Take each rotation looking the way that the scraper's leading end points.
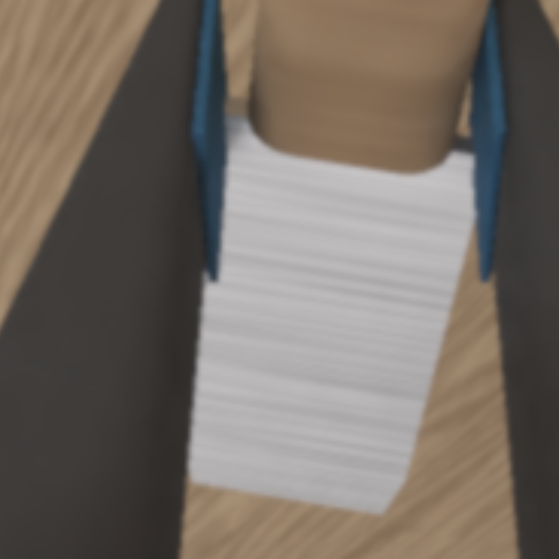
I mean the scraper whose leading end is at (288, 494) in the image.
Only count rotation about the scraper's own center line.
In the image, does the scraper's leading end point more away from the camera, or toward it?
away
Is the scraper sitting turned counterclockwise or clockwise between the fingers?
clockwise
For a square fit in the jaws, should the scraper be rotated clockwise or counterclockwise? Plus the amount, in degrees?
7 degrees counterclockwise
